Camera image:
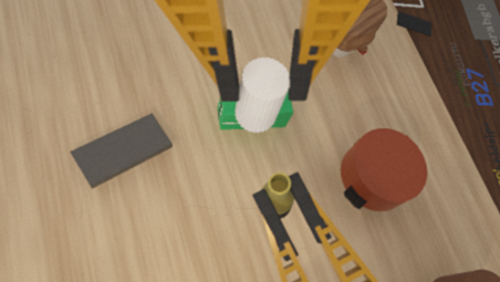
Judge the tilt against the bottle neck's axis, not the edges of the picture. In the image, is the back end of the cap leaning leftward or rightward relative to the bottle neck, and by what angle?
Rightward, 9°

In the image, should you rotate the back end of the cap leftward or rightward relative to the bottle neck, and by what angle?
Leftward, 9°

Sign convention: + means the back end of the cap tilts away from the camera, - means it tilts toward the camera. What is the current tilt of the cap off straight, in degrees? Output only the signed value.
+4

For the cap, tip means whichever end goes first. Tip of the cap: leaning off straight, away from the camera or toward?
Toward

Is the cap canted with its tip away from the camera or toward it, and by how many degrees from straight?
Tip toward the camera, 4°

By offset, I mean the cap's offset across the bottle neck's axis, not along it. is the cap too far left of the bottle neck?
yes

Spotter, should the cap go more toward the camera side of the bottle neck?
Yes
